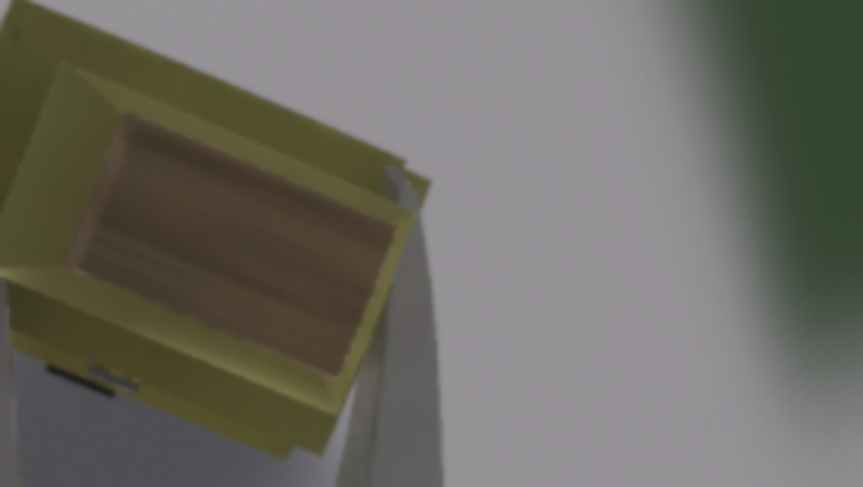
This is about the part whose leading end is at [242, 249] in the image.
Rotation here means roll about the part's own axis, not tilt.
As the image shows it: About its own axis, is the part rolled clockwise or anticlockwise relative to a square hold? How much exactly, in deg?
31.0° clockwise

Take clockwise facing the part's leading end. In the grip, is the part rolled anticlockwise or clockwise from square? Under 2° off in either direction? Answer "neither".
Clockwise

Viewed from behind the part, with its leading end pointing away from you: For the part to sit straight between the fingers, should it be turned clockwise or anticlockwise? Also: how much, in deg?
31.0° clockwise

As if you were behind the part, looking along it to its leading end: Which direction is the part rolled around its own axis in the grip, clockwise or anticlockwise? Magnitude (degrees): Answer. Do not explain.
31.0° anticlockwise
